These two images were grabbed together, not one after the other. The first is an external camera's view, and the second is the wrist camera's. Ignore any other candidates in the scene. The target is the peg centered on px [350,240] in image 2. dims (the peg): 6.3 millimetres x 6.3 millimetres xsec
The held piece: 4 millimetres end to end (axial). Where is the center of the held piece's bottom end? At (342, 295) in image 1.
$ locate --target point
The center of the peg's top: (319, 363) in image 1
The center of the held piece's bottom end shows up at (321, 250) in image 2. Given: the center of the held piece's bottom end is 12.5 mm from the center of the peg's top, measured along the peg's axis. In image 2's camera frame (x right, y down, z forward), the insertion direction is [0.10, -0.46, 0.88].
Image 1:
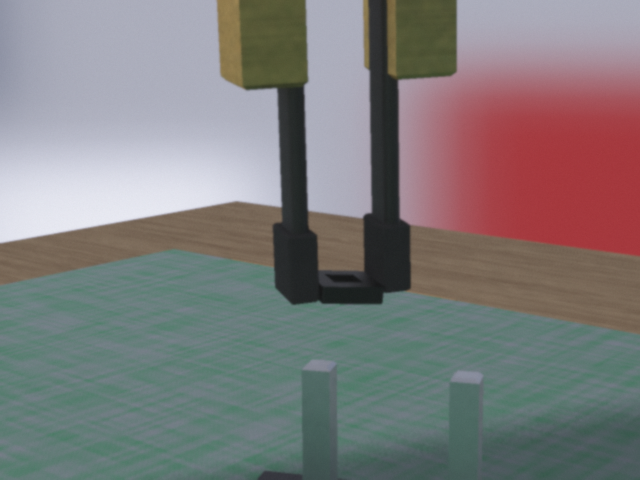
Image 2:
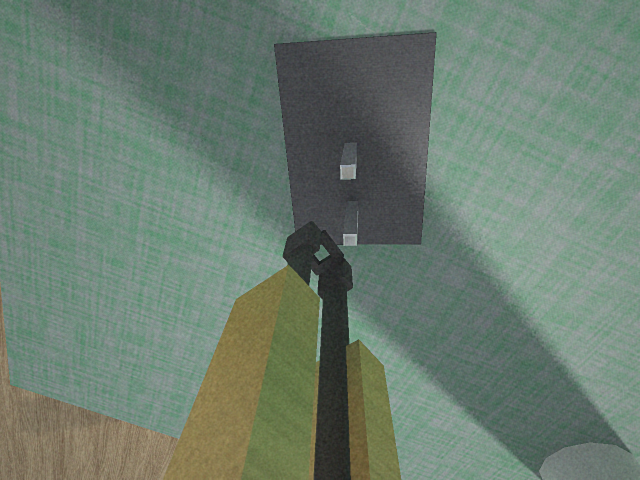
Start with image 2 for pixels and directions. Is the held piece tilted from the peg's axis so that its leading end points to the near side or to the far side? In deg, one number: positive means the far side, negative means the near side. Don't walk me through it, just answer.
6
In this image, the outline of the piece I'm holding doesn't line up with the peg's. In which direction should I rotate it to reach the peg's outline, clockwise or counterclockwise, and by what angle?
Clockwise, 34°.
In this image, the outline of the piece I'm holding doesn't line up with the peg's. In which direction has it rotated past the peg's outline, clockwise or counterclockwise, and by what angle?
Counterclockwise, 34°.
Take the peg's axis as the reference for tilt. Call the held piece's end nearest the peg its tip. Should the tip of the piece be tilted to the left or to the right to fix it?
The tip should be tilted to the left.
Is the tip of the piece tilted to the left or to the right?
The tip is tilted to the right.
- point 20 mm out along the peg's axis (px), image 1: (318, 274)
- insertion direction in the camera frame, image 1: [0.01, 0.98, 0.19]
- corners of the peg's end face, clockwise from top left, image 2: (344, 236), (355, 236), (355, 245), (345, 245)
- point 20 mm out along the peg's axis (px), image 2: (348, 264)
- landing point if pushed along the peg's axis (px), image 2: (324, 237)
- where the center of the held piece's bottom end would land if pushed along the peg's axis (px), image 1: (342, 348)
